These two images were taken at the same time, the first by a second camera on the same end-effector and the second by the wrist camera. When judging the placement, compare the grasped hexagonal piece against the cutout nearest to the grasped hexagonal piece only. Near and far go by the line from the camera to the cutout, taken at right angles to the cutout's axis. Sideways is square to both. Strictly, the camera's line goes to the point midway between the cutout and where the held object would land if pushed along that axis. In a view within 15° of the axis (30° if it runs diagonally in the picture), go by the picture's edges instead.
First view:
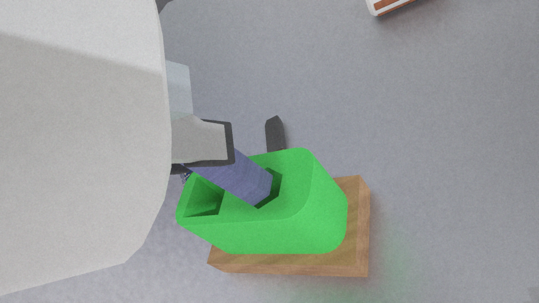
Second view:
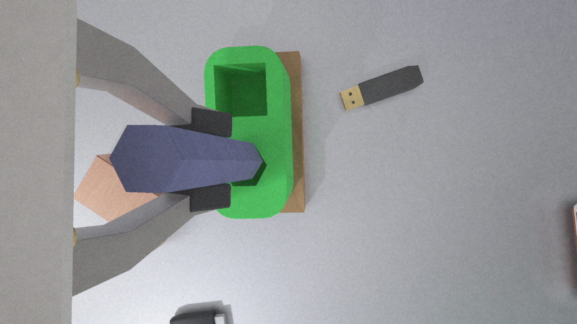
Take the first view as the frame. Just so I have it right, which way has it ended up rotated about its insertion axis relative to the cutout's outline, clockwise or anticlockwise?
Clockwise
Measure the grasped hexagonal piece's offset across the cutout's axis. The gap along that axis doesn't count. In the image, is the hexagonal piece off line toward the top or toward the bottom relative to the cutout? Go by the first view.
Toward the bottom
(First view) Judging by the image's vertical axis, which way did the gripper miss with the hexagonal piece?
Down
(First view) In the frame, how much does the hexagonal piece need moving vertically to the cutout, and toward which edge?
1.6 mm, toward the top edge
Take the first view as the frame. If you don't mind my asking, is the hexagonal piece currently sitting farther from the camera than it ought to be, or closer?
farther
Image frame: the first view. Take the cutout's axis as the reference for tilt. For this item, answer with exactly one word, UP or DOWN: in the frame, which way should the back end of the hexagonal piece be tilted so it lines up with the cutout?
UP
